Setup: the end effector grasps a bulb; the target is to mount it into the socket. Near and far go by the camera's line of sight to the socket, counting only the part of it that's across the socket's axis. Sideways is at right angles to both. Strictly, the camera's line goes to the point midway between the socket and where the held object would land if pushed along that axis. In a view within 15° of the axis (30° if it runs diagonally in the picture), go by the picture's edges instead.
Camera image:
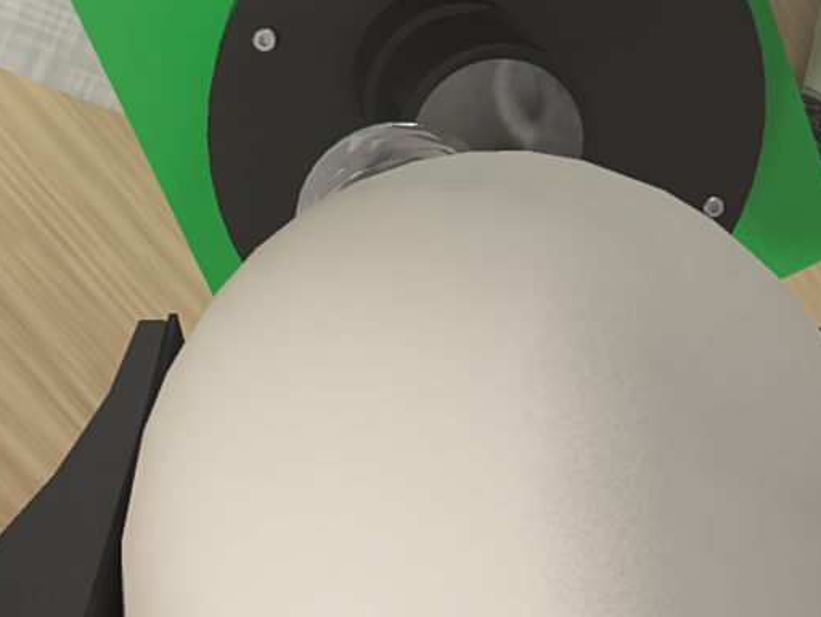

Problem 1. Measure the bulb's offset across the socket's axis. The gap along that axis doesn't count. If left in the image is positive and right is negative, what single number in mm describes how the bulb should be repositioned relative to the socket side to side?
-17.2 mm
